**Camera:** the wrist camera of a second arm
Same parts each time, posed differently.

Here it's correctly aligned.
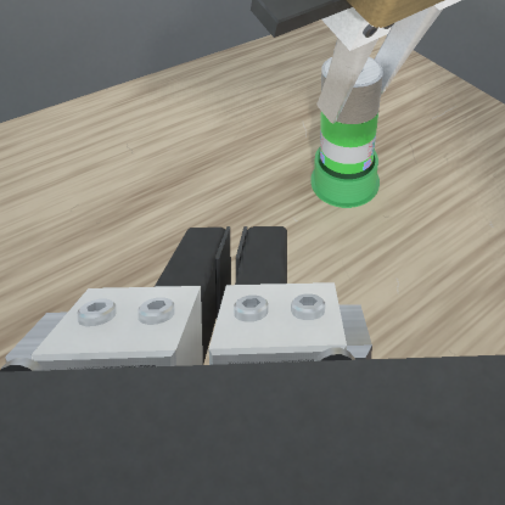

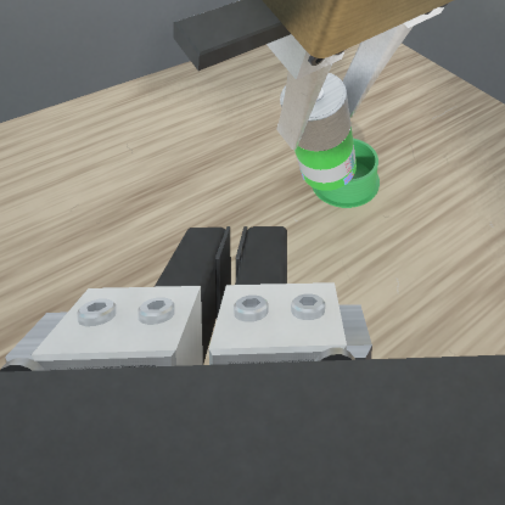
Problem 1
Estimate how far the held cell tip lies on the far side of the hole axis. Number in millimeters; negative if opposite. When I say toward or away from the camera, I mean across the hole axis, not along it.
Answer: -11.3

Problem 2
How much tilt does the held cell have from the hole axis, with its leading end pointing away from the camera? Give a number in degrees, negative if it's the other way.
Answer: 11

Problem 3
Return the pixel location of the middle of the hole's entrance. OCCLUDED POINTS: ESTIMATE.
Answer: (346, 158)

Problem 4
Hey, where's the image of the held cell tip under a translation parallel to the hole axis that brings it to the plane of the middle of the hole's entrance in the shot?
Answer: (328, 174)

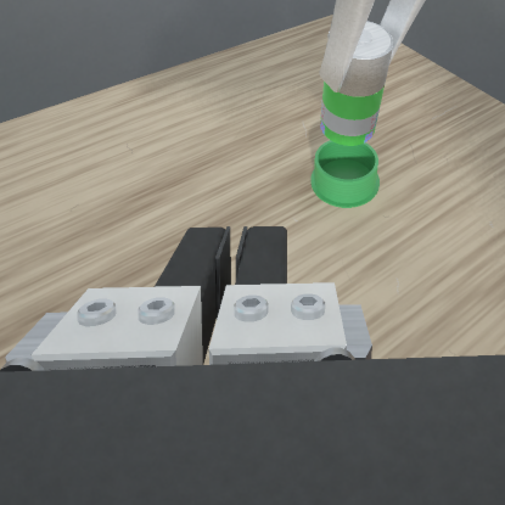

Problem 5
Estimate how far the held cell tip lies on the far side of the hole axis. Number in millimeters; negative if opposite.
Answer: 2.4

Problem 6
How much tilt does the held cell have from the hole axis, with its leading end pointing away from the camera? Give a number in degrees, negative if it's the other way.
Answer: 6

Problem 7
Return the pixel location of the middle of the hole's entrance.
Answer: (346, 158)

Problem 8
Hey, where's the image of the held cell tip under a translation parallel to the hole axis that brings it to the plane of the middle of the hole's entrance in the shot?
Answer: (345, 155)

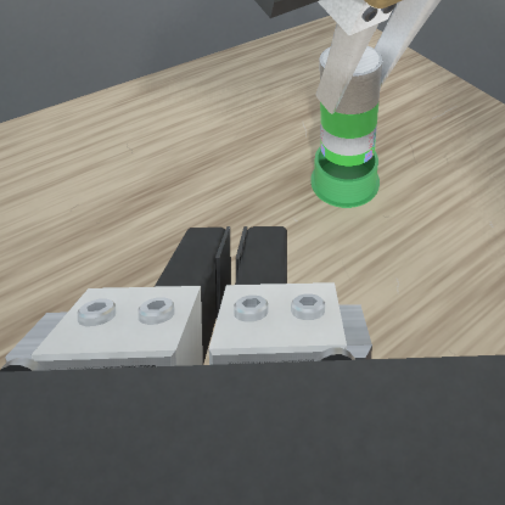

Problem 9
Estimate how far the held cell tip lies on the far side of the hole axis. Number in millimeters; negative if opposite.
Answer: -0.2

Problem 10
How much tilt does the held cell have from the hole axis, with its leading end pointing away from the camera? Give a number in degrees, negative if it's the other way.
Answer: 0

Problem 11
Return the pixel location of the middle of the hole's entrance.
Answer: (346, 158)

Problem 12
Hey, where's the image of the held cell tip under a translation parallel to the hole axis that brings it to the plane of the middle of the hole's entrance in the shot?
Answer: (347, 158)

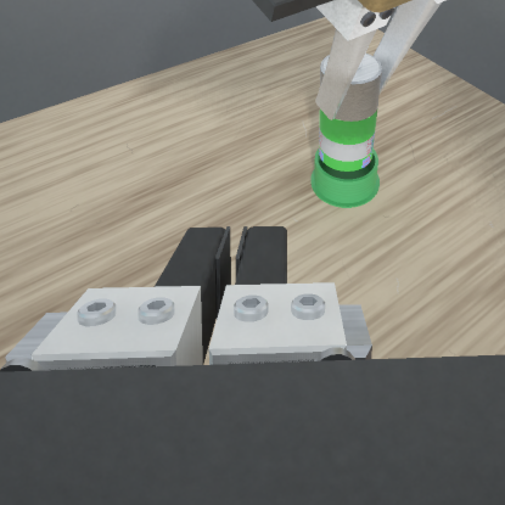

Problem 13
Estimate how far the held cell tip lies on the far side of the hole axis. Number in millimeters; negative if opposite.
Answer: 0.3

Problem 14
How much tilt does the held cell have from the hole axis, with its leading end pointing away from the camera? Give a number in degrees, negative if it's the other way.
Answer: 0

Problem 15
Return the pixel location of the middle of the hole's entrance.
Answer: (346, 158)

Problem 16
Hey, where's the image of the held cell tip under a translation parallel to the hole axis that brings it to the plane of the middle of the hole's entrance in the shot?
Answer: (345, 157)

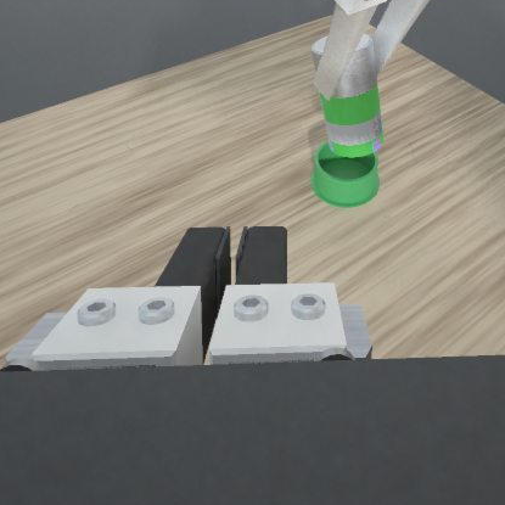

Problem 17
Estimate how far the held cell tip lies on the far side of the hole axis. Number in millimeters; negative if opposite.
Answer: -1.5

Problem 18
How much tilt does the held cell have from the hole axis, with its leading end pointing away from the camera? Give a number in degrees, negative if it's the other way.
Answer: -9

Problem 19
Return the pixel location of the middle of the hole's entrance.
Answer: (346, 158)

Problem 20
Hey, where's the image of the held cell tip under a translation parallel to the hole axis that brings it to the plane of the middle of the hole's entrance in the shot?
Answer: (355, 161)

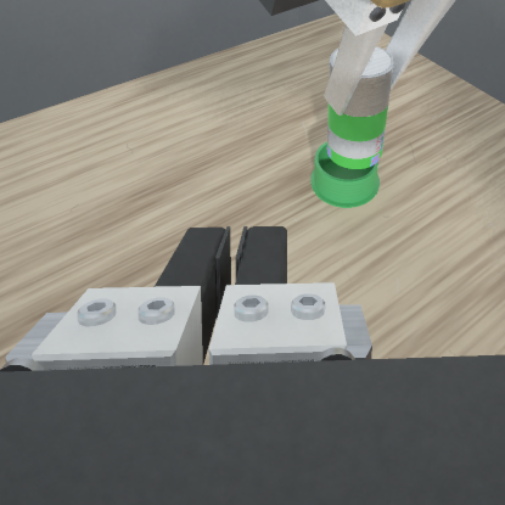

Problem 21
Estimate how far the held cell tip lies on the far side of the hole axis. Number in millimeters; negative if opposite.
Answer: -3.9

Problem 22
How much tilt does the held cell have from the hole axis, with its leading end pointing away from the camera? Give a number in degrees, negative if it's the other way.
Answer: 0

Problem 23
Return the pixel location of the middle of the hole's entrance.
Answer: (346, 158)

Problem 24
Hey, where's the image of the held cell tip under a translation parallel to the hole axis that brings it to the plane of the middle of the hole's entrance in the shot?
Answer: (353, 164)

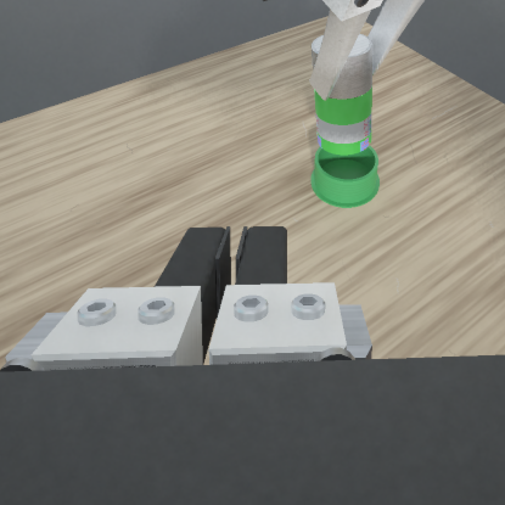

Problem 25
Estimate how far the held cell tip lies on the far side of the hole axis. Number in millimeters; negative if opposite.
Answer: 2.6

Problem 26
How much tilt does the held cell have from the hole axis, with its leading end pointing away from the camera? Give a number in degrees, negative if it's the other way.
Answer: -5

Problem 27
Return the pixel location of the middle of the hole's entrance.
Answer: (346, 158)

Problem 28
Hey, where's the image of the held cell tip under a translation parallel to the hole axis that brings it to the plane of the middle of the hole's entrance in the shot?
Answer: (343, 154)
